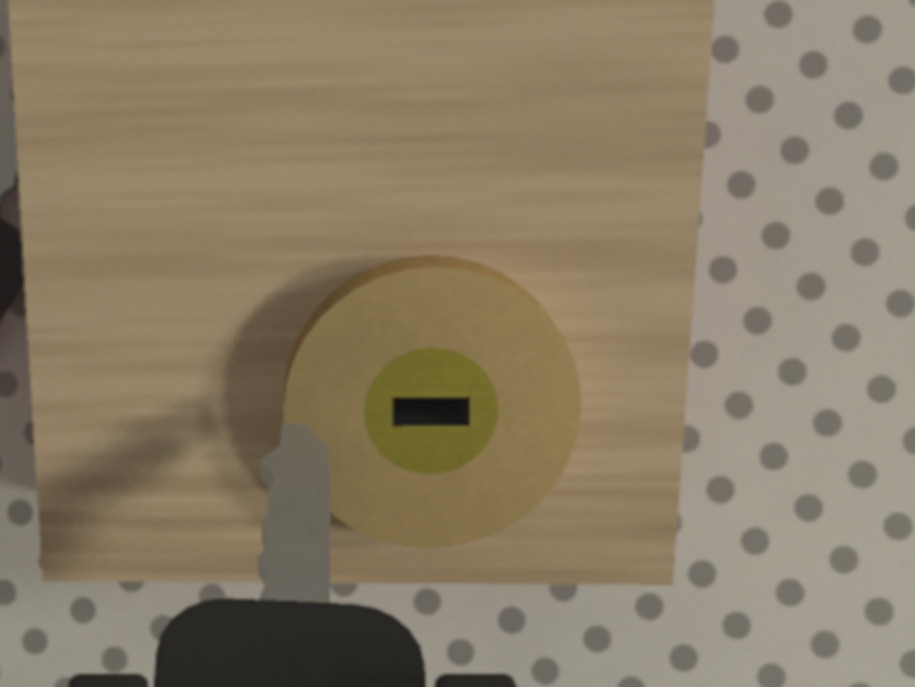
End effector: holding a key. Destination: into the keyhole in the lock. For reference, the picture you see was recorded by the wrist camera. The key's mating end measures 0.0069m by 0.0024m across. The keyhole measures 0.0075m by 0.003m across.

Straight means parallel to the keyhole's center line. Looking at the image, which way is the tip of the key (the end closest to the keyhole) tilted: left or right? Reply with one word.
right
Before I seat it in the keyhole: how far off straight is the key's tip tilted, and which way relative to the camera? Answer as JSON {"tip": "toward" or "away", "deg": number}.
{"tip": "toward", "deg": 30.7}
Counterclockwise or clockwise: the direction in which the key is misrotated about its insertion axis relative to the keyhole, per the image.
clockwise
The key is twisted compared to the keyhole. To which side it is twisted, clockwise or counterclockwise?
Clockwise
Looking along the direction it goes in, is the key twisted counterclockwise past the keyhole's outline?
No.
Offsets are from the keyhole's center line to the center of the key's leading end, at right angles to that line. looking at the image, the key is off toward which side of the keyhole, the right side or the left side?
the left side
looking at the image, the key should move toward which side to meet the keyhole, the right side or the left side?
the right side
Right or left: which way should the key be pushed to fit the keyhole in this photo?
It should be pushed to the right.
